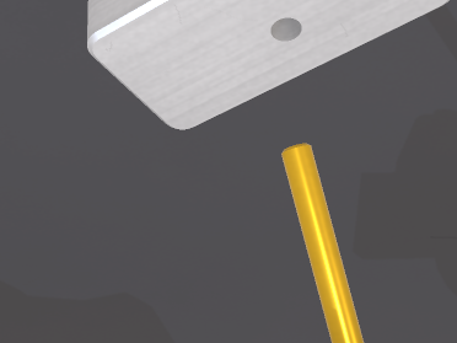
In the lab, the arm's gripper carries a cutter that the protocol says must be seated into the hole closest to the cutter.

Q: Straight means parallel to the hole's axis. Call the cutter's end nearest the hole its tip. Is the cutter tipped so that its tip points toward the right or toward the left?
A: Its tip points toward the left.

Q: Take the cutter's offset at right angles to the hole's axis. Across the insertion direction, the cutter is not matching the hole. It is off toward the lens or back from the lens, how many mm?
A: Back from the lens, 2.2 mm.

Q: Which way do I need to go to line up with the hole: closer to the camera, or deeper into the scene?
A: Closer to the camera.

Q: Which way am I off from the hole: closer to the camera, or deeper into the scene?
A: Deeper into the scene.

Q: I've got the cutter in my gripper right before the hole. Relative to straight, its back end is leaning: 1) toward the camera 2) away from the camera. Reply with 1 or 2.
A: 2

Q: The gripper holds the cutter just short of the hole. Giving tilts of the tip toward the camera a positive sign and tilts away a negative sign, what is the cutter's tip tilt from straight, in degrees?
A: +30°
